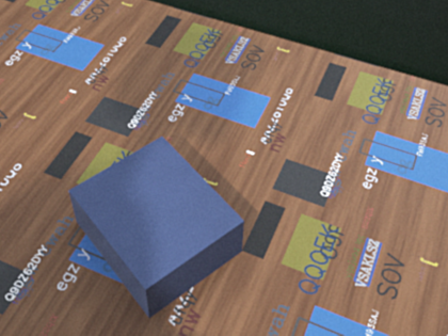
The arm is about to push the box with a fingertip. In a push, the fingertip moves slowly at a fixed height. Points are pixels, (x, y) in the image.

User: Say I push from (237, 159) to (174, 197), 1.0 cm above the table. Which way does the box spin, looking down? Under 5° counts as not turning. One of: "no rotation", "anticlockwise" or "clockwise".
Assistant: anticlockwise
